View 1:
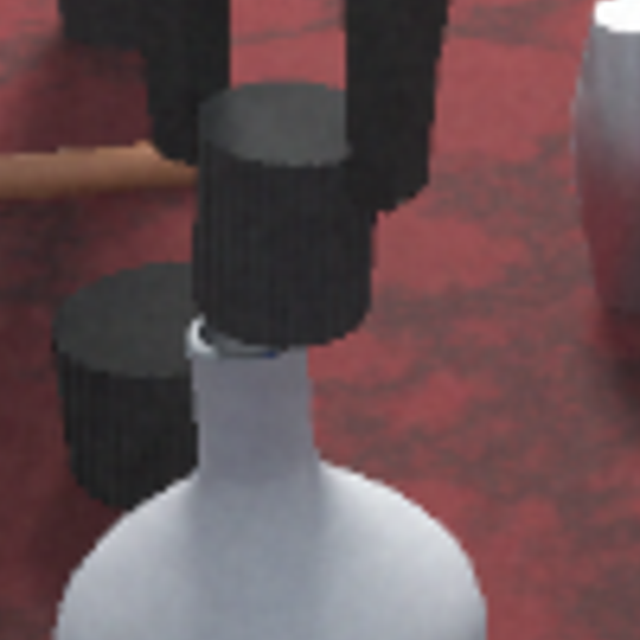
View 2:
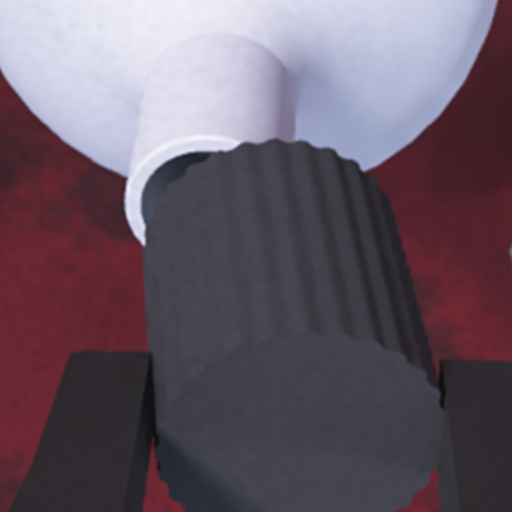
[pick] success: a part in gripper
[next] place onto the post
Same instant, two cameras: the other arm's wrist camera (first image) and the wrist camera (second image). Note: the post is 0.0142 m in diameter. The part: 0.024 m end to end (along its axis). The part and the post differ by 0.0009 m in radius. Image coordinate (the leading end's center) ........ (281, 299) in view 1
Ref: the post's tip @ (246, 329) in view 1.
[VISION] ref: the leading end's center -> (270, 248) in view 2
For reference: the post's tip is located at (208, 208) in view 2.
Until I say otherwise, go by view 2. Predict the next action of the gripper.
Swing the part's rear end 7° to the left, pivoting on its leading end. Move the part 5 mm to the left. Then push it straight on.
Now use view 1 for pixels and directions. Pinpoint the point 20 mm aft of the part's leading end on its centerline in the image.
(288, 150)
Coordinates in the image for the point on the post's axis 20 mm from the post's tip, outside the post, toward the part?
(234, 180)
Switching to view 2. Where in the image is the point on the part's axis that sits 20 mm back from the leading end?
(296, 410)
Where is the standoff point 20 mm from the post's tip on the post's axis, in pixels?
(193, 361)
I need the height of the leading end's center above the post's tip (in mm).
6 mm
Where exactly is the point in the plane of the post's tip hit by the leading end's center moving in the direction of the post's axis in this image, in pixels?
(272, 209)
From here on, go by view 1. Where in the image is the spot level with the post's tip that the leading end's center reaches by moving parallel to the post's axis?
(284, 339)
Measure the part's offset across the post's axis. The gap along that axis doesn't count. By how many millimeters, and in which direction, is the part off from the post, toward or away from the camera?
3 mm toward the camera
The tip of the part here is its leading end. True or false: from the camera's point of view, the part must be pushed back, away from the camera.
True
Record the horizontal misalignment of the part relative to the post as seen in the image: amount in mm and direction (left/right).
4 mm right
